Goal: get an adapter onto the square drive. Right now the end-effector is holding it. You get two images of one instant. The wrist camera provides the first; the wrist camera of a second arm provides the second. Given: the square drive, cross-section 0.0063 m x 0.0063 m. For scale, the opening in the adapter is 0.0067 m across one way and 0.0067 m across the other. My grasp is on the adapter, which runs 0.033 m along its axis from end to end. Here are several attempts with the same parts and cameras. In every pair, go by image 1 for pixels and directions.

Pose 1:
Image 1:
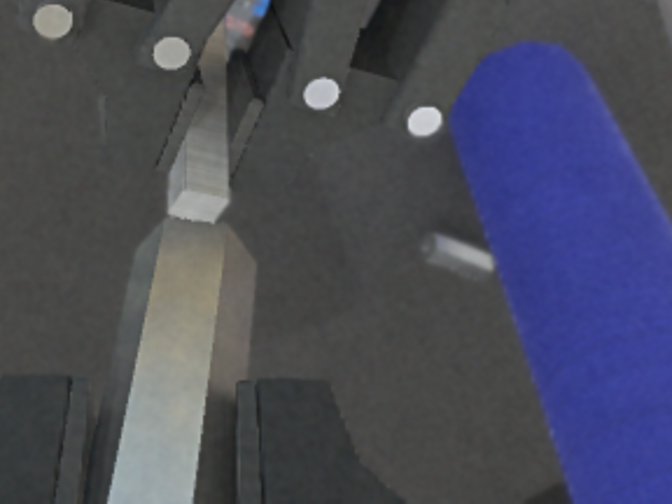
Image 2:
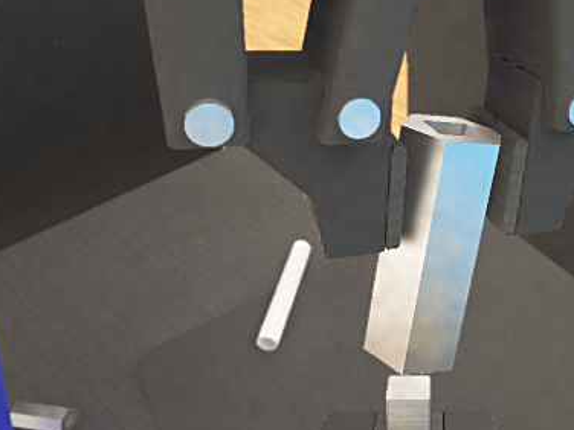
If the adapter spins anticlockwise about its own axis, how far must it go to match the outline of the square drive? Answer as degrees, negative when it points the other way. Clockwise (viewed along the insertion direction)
-22
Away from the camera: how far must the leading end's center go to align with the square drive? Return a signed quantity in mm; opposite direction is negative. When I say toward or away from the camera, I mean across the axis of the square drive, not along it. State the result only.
1.3
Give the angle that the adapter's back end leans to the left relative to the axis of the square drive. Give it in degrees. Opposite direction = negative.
7

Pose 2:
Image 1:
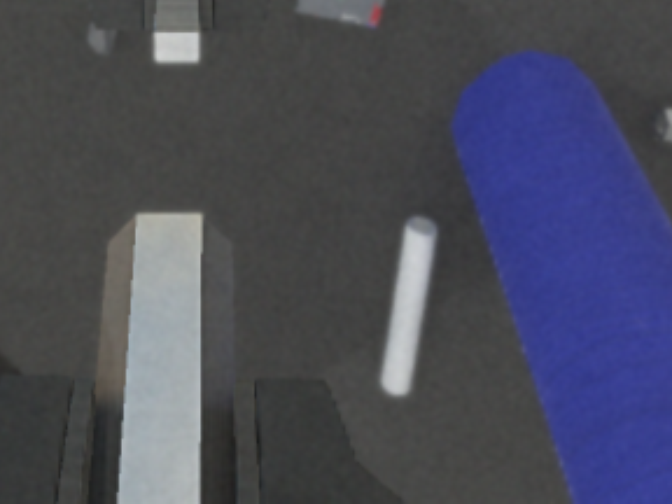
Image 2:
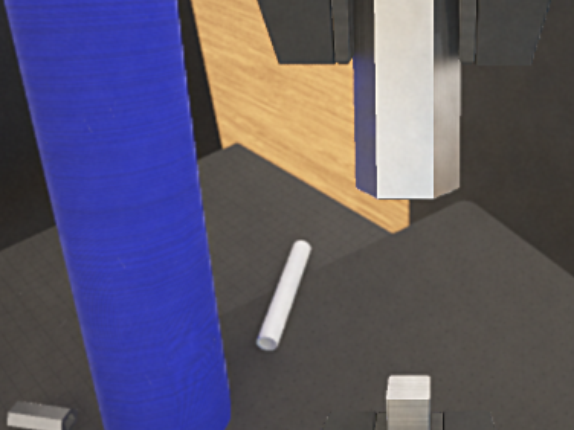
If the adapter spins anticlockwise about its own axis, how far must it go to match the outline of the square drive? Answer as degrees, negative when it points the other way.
0
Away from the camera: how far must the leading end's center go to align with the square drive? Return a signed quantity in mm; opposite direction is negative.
0.0
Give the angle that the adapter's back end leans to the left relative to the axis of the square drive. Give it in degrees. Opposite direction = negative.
0

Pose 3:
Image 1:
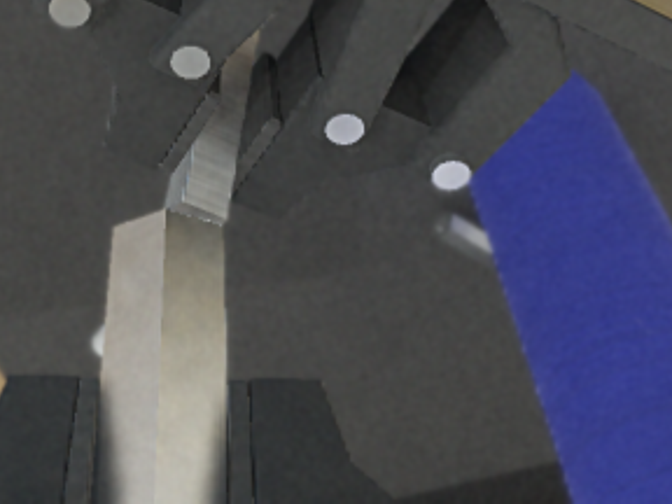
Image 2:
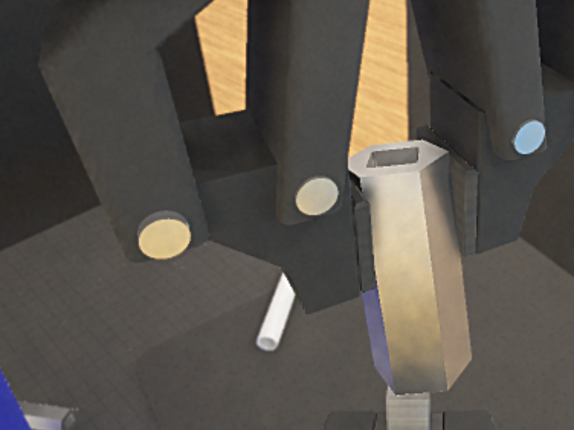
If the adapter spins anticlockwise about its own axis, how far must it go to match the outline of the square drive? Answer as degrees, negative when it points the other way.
1
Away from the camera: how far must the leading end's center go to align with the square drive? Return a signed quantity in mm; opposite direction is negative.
0.2
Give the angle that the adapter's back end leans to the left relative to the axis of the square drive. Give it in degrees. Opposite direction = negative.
-9
